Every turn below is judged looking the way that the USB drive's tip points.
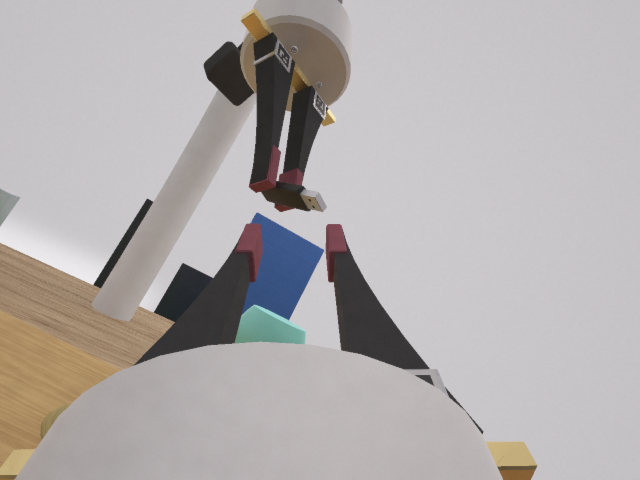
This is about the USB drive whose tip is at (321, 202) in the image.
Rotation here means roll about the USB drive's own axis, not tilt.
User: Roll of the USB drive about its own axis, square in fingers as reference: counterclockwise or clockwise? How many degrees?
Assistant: counterclockwise, 16°
